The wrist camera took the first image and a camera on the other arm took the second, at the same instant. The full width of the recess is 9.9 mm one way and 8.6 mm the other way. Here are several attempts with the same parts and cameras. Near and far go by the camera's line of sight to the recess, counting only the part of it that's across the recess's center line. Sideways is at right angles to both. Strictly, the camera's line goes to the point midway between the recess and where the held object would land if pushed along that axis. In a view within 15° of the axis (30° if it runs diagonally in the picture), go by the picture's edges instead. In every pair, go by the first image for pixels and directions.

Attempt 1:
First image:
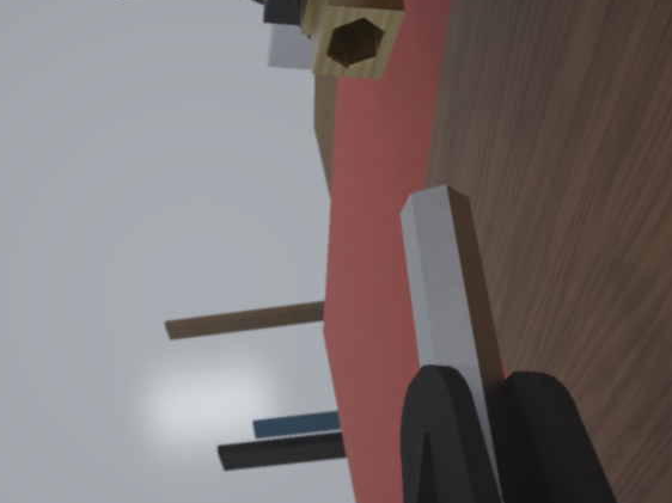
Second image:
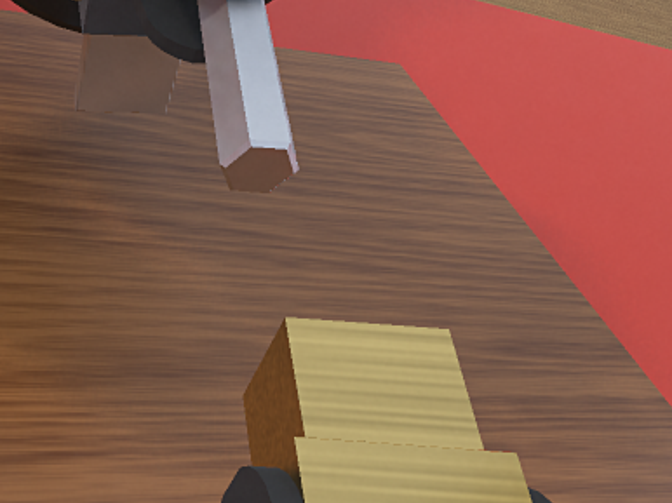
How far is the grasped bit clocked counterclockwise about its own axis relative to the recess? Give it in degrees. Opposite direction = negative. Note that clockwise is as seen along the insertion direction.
0.2

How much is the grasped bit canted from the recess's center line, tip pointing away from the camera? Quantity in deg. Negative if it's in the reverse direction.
-0.2
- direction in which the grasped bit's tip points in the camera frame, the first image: [0.05, -0.87, 0.49]

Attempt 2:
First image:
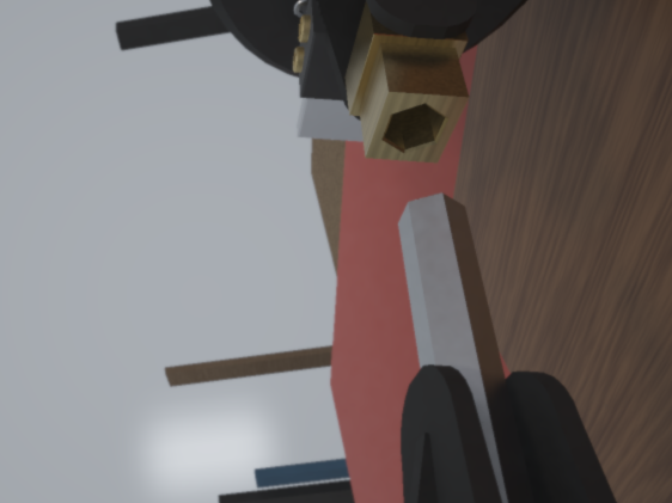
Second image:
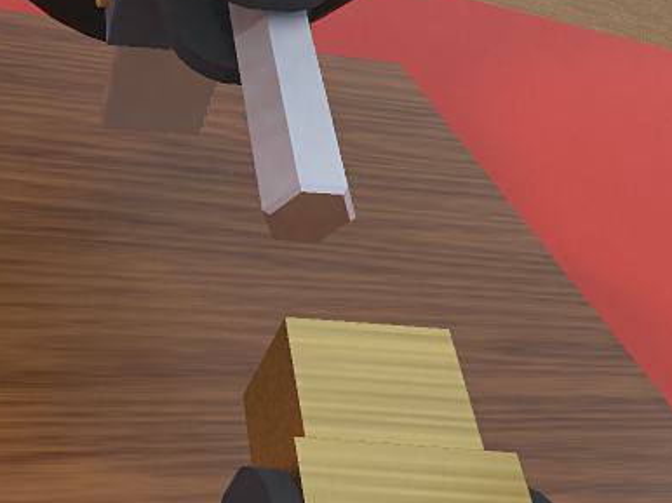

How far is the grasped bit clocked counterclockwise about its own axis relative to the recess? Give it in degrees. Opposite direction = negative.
0.0

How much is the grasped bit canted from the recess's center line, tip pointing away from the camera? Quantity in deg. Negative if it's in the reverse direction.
0.0
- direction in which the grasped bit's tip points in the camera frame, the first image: [0.06, -0.83, 0.55]
